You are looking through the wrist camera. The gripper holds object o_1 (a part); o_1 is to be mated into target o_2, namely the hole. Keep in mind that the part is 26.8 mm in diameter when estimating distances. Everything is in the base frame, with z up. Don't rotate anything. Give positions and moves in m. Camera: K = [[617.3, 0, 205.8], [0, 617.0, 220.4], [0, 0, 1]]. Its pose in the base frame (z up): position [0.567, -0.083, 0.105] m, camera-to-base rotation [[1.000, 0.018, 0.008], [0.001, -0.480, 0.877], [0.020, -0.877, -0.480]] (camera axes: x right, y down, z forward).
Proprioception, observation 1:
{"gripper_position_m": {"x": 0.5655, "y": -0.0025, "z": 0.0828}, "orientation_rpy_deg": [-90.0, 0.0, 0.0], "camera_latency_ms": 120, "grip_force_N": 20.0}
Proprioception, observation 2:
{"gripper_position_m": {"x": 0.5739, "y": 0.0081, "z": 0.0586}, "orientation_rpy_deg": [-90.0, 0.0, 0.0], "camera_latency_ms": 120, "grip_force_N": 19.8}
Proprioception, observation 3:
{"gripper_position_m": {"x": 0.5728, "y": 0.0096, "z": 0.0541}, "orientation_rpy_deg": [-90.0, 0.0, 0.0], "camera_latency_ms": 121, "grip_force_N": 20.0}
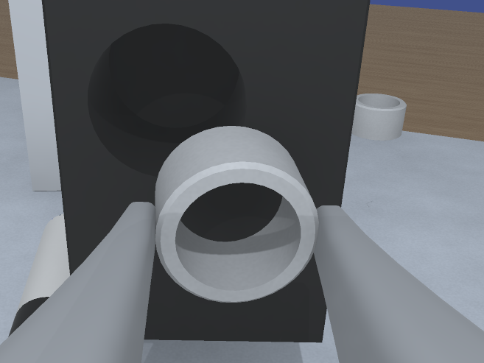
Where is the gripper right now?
{"x": 0.5728, "y": 0.0096, "z": 0.0541}
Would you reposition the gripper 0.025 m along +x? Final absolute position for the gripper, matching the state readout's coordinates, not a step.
{"x": 0.5978, "y": 0.0096, "z": 0.0541}
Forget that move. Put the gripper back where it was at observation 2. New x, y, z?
{"x": 0.5739, "y": 0.0081, "z": 0.0586}
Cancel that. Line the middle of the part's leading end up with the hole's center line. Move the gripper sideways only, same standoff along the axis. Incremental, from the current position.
{"x": -0.0113, "y": 0.0000, "z": 0.0150}
